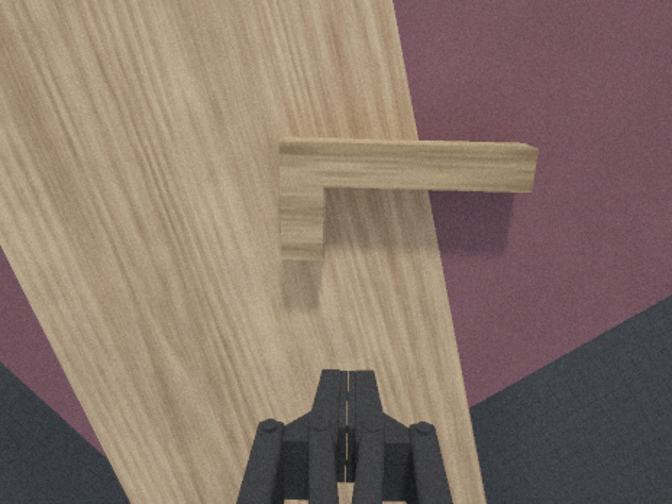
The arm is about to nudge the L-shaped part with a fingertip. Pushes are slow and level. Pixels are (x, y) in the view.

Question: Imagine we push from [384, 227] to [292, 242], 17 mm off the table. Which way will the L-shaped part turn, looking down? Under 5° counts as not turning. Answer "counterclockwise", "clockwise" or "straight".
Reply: clockwise
